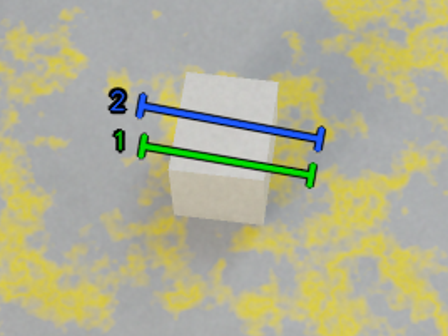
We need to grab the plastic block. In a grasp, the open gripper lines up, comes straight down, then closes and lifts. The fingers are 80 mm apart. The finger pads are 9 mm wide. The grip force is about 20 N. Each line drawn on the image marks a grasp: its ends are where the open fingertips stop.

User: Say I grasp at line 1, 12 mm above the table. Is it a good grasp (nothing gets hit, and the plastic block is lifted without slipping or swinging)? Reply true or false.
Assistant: true
